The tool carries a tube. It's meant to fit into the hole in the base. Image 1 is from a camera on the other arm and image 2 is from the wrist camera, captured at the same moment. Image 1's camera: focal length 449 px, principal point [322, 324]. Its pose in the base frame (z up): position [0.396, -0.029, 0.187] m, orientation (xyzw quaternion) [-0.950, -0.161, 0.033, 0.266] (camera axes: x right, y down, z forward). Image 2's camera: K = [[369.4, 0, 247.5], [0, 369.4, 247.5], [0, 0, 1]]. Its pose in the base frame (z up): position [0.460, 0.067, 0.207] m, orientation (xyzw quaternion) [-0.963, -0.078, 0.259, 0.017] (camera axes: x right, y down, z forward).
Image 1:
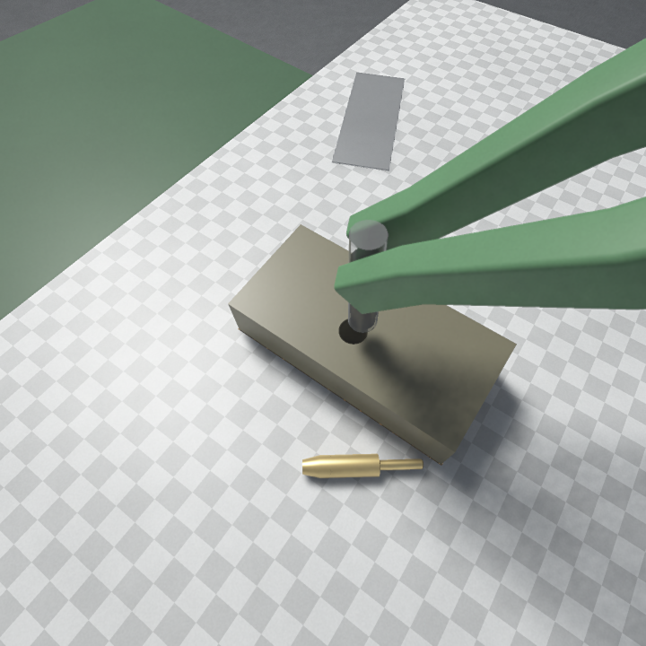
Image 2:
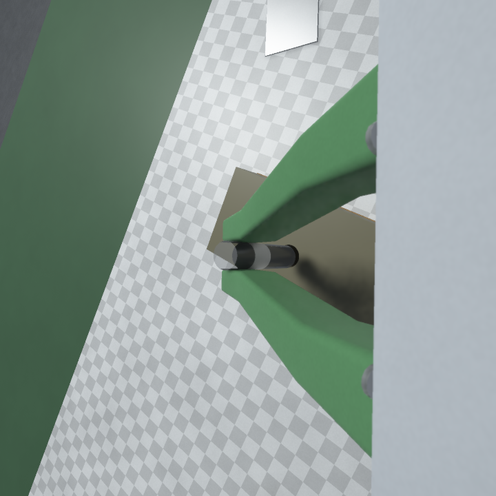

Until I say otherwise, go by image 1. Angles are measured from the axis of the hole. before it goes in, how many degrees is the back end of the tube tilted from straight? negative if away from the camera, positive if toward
-2°
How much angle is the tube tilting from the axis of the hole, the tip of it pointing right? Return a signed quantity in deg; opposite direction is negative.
1
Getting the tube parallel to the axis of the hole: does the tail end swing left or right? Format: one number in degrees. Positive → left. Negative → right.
-1
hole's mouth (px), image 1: [353, 330]
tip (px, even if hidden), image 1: [362, 321]
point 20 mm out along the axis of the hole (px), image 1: [354, 307]
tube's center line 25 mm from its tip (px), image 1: [365, 285]
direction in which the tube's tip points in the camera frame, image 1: [0.04, 0.49, 0.87]
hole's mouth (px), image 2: [288, 256]
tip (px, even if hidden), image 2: [285, 256]
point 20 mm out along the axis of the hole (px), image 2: [270, 257]
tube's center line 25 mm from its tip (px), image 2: [260, 256]
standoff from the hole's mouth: 10.2 mm
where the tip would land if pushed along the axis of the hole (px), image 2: [294, 256]
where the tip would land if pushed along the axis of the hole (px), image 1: [361, 332]
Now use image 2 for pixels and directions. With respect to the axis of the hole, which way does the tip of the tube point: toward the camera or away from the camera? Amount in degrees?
1° toward
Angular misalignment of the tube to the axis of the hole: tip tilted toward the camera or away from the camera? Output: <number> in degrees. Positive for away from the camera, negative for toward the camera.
-1
